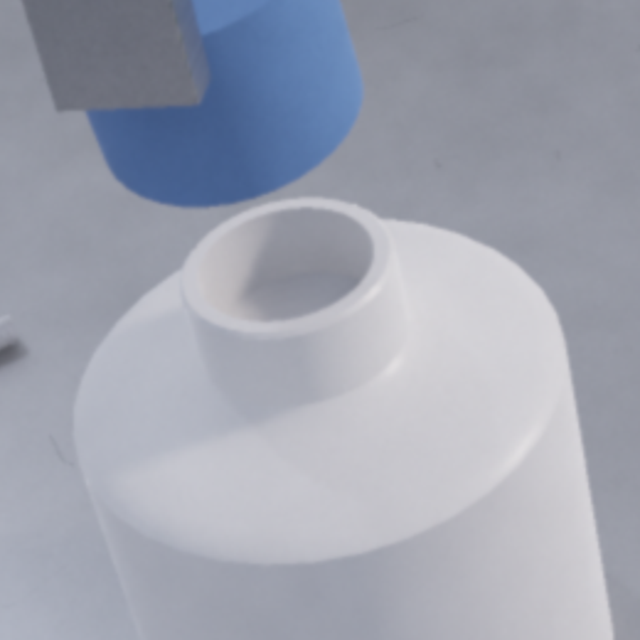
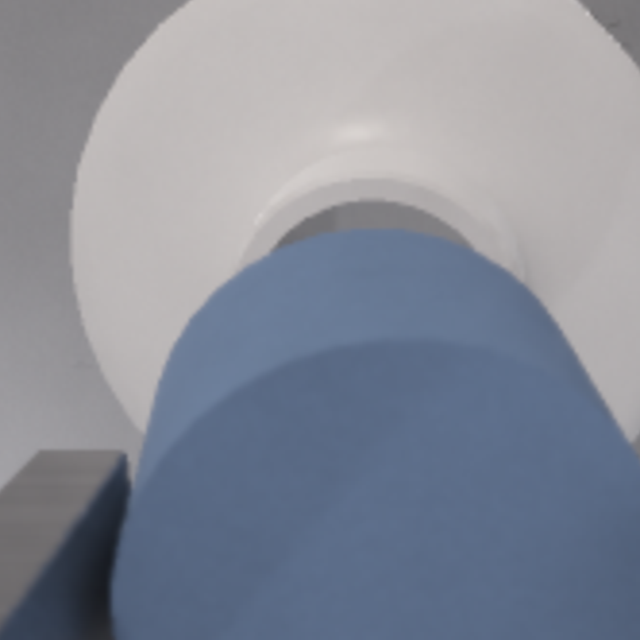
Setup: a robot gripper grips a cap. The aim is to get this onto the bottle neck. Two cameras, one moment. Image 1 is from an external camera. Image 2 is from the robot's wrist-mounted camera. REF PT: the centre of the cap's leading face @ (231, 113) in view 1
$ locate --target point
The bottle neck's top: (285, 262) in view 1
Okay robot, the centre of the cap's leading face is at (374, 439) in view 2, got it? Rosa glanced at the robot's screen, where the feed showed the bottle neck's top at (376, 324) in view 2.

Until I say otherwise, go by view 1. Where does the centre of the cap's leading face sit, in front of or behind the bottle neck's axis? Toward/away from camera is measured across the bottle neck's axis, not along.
in front

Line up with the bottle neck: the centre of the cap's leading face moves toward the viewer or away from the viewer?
away

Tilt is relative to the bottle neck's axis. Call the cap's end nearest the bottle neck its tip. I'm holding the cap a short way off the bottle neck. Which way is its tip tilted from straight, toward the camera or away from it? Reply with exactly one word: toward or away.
away

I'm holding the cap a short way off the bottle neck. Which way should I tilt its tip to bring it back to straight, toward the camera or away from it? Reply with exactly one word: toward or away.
toward

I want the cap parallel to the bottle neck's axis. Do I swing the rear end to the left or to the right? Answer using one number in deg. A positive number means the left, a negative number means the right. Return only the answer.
-4
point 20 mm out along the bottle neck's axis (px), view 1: (259, 161)
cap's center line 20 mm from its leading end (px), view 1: (196, 12)
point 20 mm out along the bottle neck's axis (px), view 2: (362, 383)
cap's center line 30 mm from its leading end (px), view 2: (400, 598)
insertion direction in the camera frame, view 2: [-0.03, -0.34, 0.94]
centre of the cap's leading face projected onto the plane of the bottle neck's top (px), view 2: (393, 338)
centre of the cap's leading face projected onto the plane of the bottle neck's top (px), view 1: (272, 270)

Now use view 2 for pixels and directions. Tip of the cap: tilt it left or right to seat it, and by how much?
Right by 8°
